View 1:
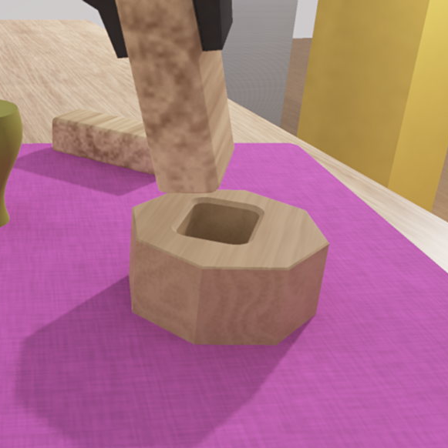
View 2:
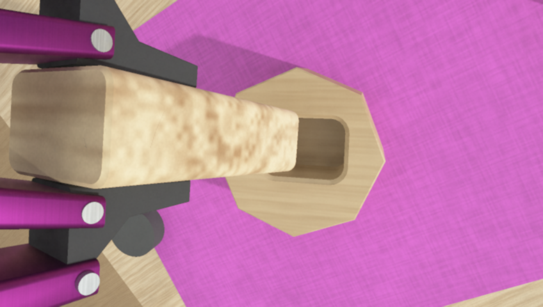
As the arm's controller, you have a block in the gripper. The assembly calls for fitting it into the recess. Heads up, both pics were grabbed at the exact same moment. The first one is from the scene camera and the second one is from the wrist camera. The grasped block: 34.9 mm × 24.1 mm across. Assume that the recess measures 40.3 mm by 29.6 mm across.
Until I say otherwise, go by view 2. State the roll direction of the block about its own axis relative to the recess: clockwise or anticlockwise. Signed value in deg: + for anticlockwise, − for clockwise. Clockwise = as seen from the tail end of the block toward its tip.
0
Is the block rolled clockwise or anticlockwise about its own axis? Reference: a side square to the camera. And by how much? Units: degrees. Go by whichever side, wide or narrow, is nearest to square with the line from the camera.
0°
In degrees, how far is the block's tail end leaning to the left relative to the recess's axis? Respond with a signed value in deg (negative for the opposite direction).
14
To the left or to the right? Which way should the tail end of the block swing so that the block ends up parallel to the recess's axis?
right
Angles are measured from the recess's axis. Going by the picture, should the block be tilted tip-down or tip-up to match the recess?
tip-up
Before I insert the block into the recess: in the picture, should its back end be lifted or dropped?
Dropped
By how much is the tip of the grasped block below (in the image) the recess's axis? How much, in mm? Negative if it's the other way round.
-8.5
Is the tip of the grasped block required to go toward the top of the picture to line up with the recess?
no
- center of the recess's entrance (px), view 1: (219, 219)
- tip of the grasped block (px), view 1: (197, 169)
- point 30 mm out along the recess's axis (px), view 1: (227, 151)
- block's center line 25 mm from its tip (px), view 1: (187, 112)
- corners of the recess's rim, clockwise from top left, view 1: (197, 196), (262, 207), (245, 245), (172, 231)
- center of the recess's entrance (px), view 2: (301, 149)
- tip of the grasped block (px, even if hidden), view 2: (260, 138)
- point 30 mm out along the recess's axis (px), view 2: (288, 163)
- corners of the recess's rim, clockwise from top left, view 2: (260, 116), (345, 119), (342, 182), (260, 176)
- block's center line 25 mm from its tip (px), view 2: (224, 136)
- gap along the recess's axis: 25.2 mm
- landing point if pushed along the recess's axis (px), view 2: (274, 130)
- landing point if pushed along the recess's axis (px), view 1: (192, 227)
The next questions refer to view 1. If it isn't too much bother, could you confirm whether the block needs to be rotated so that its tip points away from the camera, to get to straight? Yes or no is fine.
No
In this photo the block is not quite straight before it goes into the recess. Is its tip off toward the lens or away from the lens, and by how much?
Away from the lens, 12°
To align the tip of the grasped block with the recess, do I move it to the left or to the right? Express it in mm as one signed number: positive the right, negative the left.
10.9
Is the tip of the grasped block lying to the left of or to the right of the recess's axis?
left
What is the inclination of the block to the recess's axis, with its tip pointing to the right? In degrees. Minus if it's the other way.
13
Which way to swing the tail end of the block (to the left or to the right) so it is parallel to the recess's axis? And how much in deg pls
right, 13°
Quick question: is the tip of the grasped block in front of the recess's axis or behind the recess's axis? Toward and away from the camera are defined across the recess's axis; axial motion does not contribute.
in front
